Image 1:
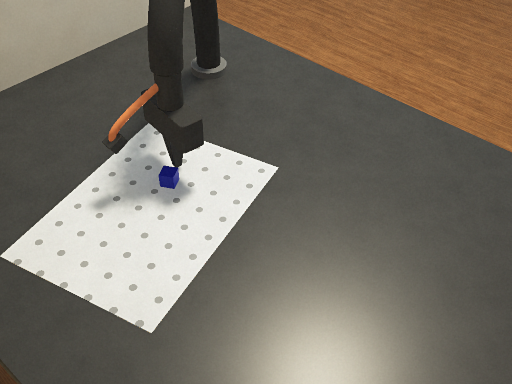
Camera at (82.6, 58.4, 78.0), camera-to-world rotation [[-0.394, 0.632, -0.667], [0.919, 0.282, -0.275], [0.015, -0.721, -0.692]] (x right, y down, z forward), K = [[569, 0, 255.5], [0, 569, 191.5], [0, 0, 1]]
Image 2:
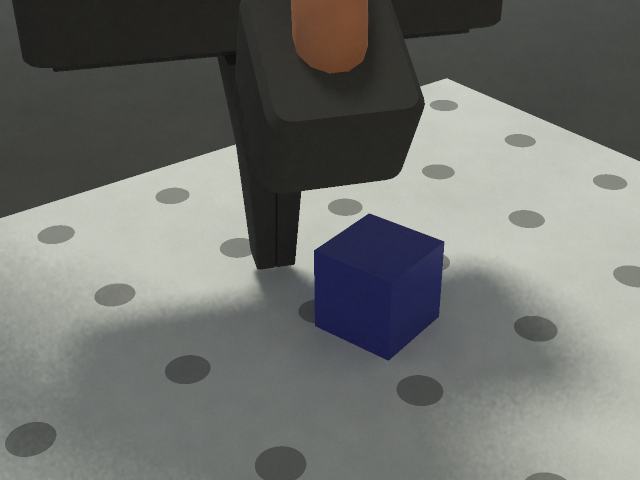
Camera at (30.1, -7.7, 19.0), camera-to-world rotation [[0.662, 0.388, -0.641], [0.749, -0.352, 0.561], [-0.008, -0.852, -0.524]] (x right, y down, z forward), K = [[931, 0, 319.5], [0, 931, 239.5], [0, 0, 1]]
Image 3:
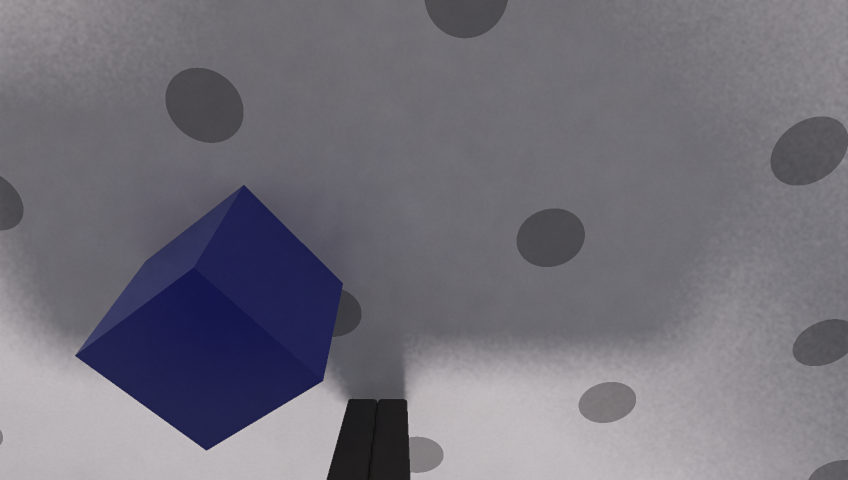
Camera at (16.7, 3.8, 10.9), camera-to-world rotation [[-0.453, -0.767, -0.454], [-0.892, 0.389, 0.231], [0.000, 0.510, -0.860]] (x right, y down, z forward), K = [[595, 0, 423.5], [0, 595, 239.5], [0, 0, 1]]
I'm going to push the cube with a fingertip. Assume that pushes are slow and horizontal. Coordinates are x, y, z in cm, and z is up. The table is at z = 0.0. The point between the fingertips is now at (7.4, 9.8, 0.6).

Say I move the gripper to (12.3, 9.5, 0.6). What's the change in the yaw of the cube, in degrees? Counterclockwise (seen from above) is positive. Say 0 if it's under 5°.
52

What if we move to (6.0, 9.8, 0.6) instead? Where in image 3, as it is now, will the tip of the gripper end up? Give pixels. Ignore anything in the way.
(404, 450)
